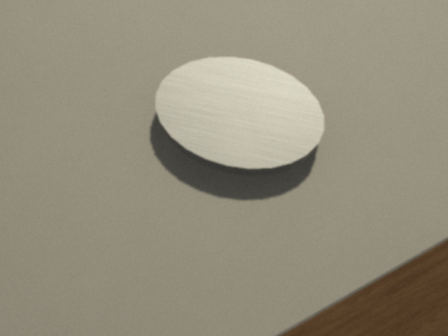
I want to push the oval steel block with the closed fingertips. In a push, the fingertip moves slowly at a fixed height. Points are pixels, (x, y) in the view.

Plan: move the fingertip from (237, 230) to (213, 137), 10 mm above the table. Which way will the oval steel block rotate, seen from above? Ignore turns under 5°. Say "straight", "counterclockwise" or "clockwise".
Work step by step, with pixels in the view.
In the view, it goes mostly up.
The center of mass is at (239, 116).
The push's line passes left of the center of mass.
Pushing up, left of the center of mass, turns it clockwise.
Answer: clockwise
